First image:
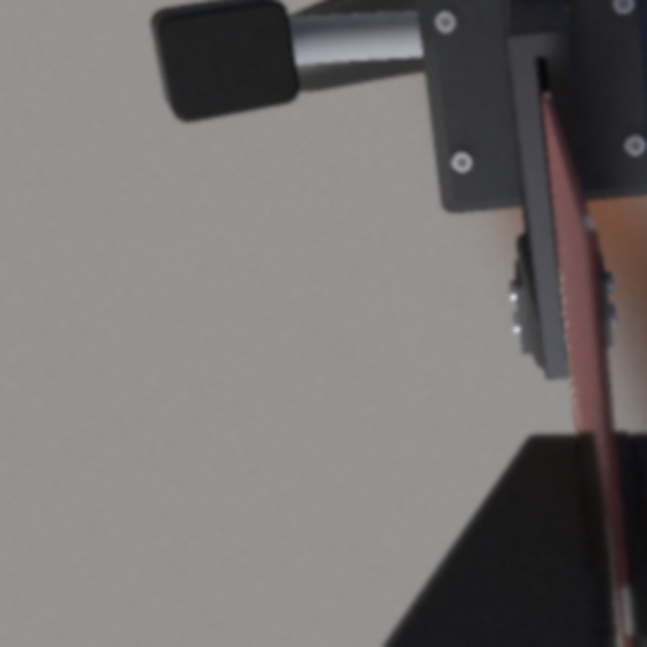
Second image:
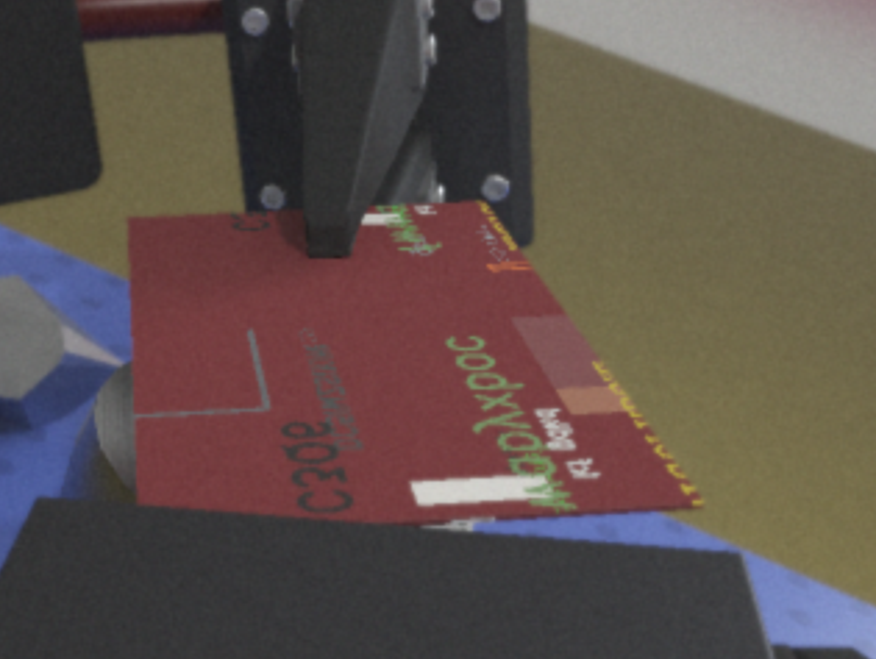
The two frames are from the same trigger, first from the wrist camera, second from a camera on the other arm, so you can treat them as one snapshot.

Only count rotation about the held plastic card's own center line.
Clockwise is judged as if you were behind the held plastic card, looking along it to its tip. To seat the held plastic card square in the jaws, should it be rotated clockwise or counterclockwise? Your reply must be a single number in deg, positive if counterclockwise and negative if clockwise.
-5.2

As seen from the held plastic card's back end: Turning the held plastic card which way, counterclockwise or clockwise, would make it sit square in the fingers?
clockwise

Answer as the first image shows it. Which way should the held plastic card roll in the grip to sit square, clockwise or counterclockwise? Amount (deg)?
clockwise, 5.2 degrees

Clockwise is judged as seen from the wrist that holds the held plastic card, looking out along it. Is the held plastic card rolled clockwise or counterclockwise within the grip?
counterclockwise
